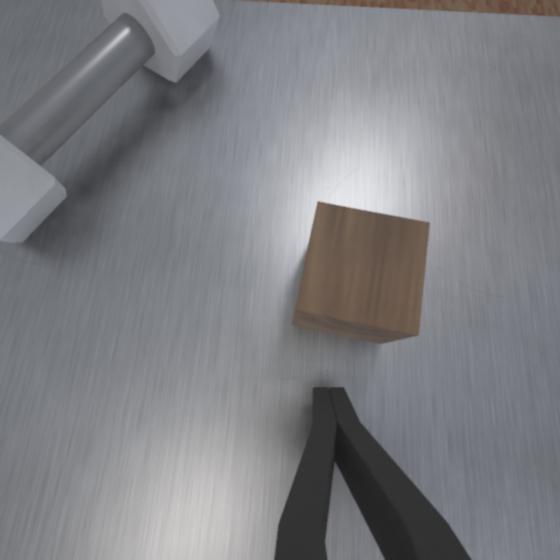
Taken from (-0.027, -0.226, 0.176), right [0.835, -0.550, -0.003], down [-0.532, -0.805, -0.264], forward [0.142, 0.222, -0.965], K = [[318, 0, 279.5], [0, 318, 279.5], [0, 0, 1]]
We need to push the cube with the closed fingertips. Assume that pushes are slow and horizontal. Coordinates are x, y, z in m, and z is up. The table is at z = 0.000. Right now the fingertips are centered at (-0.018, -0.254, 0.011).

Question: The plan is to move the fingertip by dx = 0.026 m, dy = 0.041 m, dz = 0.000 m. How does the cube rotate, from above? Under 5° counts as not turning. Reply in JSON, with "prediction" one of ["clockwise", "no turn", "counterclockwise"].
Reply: {"prediction": "clockwise"}
